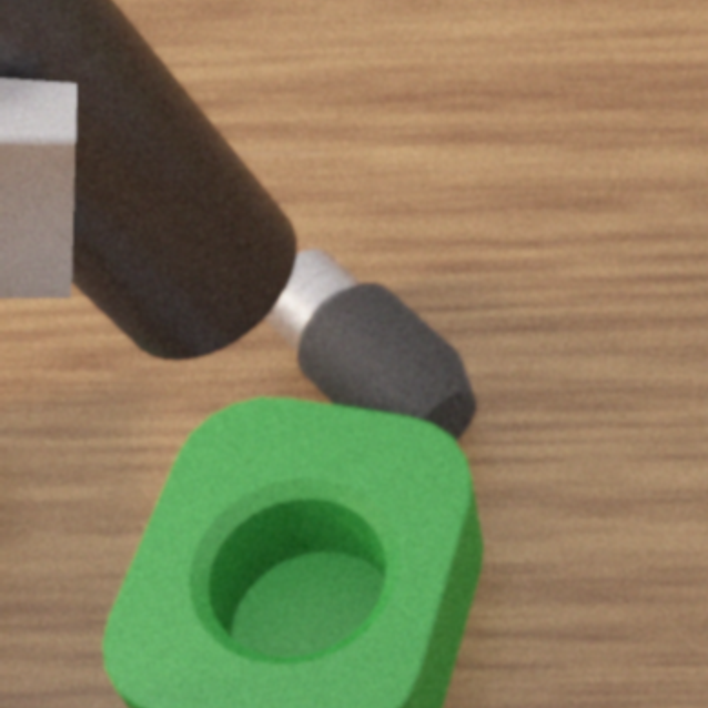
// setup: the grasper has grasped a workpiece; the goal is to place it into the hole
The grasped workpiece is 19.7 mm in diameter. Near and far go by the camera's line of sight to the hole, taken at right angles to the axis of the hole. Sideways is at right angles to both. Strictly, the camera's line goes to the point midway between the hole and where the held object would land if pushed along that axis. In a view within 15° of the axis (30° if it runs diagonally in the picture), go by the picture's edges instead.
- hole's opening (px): [294, 567]
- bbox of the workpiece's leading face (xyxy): [122, 196, 297, 360]
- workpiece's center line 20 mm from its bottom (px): [94, 151]
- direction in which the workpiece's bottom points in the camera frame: [0.34, 0.52, 0.78]
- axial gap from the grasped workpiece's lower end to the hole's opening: 62 mm
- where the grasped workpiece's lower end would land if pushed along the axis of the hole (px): [315, 576]
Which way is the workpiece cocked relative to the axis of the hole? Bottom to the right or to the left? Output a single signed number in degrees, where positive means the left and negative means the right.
-17
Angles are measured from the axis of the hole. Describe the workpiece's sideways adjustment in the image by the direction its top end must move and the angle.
Right, 17°
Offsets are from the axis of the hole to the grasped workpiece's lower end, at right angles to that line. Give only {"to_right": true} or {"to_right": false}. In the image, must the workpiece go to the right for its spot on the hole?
{"to_right": false}
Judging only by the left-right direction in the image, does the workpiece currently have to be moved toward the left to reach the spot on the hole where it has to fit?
Yes
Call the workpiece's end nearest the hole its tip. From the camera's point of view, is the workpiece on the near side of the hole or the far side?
The near side.
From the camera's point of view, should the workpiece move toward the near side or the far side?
Toward the far side.
